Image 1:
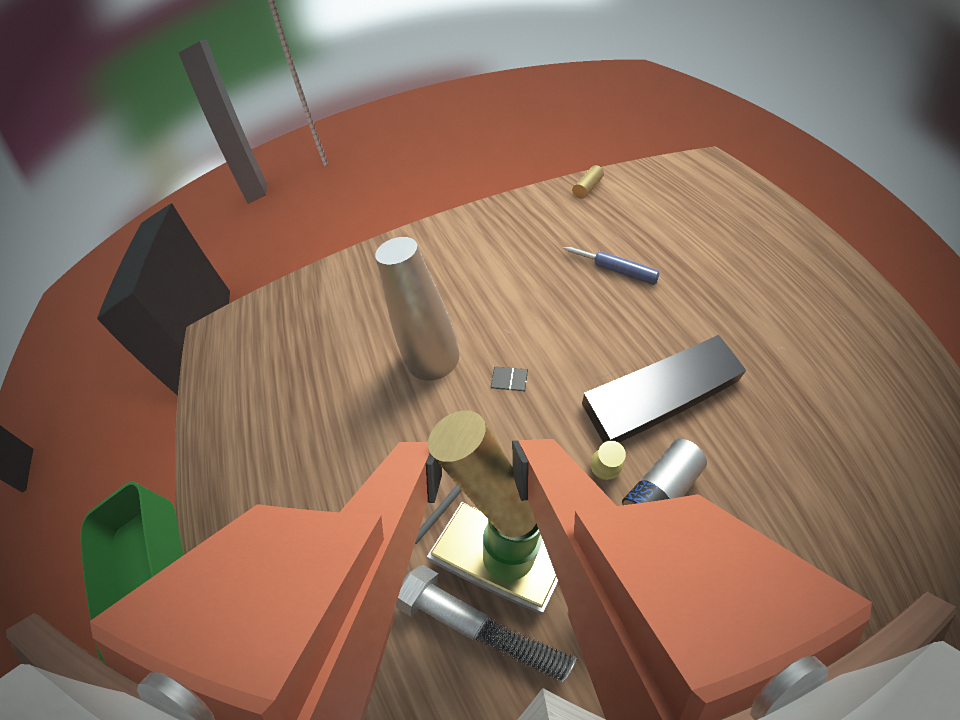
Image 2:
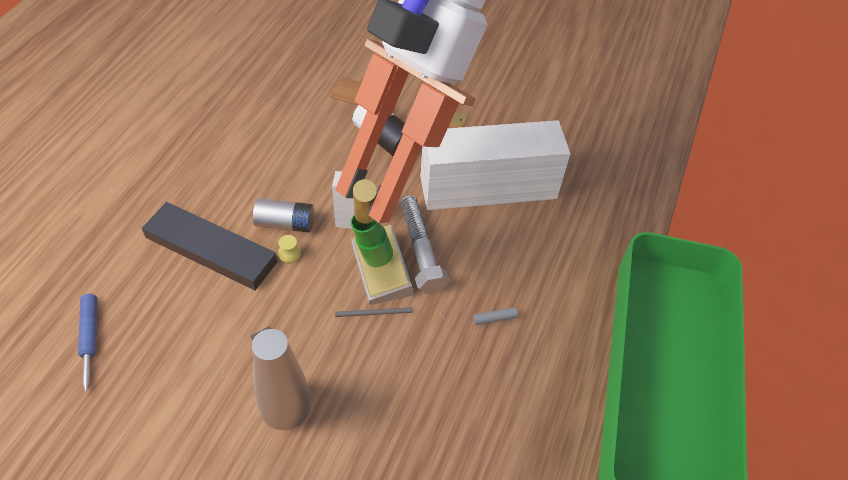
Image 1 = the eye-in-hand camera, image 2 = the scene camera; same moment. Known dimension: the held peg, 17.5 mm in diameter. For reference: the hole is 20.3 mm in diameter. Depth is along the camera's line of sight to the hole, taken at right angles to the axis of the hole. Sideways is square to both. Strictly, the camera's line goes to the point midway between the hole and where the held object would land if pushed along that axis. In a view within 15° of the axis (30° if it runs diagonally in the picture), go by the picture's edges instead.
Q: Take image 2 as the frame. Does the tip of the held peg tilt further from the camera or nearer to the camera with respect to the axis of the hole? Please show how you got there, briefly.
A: Tip at (365, 213)
50 mm back along its center line: (364, 192)
If it were straight, that would be at (349, 175)
The difference has a component of 18.3 px nearer to the camera
At about 1.04 px/mm, that's 18.3 / 1.04 = 17.6 mm
Its rear end leans asin(17.6 / 50) = 21° that way, so its tip points further from the camera
So: Further
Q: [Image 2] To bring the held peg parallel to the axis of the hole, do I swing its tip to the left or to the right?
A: Right
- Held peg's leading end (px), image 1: (516, 516)
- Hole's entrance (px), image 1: (516, 517)
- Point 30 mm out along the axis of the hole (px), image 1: (522, 481)
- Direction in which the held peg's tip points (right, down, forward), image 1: [0.37, 0.70, 0.61]
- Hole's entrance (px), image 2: (364, 220)
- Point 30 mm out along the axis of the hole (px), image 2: (355, 198)
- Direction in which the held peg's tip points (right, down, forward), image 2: [-0.07, 0.27, 0.96]
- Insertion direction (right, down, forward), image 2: [0.17, 0.53, 0.83]
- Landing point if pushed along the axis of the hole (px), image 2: (367, 218)
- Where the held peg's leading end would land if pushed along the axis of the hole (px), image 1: (514, 523)
